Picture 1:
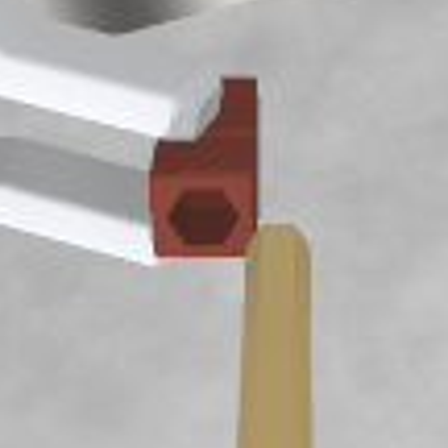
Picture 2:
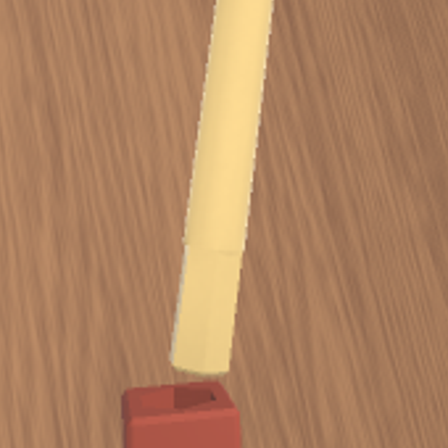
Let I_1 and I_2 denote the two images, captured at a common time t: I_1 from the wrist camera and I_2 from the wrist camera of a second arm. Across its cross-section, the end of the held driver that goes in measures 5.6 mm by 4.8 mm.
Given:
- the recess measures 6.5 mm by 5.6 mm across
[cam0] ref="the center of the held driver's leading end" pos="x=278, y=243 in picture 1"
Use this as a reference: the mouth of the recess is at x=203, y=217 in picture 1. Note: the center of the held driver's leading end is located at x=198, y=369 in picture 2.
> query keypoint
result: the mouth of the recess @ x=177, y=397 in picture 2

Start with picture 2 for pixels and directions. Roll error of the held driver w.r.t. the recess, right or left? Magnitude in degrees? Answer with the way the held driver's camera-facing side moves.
0.1° right

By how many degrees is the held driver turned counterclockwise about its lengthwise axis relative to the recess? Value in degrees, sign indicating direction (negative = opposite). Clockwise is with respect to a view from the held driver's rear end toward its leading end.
+0.1

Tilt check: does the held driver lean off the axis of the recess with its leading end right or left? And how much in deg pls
9.8° left
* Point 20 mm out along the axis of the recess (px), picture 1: x=189, y=349
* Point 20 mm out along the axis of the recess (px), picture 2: x=172, y=135
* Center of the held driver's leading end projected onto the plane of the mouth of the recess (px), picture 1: x=278, y=240

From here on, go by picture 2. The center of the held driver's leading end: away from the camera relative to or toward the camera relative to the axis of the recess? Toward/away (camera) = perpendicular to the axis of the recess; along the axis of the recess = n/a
Away

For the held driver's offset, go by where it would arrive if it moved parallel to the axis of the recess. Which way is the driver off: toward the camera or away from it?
Away from the camera, 6.7 mm.
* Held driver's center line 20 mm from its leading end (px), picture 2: x=227, y=133
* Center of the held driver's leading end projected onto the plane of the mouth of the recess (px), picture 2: x=198, y=375
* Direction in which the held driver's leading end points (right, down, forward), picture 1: [-0.02, -0.54, 0.84]

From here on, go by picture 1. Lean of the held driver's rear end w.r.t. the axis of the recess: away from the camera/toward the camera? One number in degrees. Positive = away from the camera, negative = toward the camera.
+9.8
